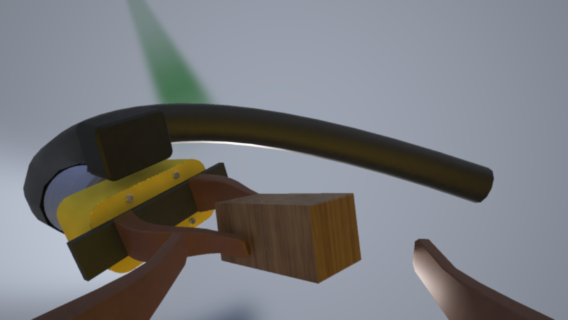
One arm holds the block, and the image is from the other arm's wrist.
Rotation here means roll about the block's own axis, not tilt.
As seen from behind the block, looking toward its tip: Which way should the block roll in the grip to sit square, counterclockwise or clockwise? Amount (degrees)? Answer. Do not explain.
clockwise, 17°
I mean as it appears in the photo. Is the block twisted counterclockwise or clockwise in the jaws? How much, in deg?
clockwise, 17°
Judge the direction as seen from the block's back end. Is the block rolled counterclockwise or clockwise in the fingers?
counterclockwise
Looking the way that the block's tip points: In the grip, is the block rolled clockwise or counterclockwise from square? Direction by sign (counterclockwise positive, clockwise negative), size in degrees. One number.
17
